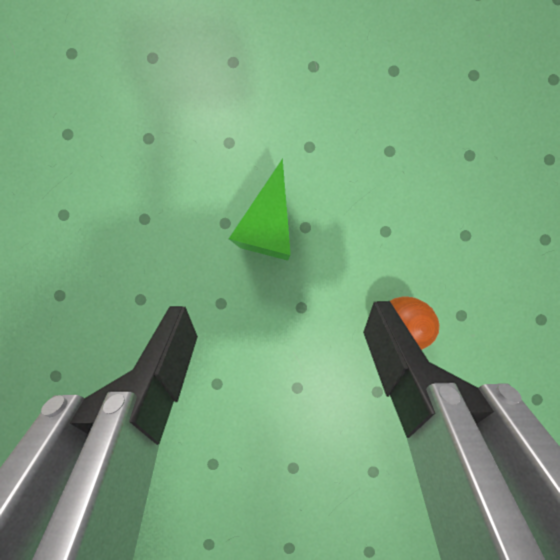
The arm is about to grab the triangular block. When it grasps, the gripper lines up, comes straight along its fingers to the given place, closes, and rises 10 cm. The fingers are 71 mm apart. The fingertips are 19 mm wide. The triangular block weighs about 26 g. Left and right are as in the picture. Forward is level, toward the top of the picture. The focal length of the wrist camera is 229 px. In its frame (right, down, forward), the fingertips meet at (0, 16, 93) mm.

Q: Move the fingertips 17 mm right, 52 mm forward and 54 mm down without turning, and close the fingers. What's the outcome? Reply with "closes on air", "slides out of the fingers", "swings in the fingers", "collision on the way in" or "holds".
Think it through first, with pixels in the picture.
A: Open fingertips: (251, 225) and (362, 222)
Their height above the table: 10 mm
Way in: a finger hits the triangular block at (245, 243).
Answer: collision on the way in

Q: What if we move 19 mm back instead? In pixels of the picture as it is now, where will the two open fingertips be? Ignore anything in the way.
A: (192, 368) and (367, 364)

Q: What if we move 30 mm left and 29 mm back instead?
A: (117, 395) and (292, 390)
